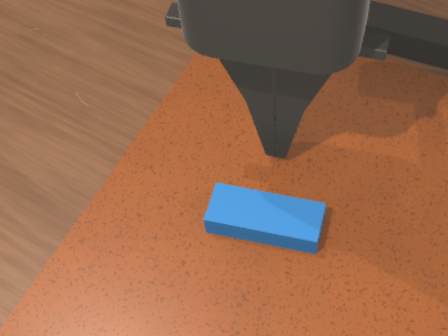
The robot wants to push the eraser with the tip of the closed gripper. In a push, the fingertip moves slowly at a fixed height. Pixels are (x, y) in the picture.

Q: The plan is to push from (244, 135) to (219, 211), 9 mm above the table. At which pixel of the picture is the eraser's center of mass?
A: (265, 217)

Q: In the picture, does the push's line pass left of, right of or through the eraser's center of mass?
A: Left of it

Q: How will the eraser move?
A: It slides, and turns counterclockwise by about 25° (seen from above).
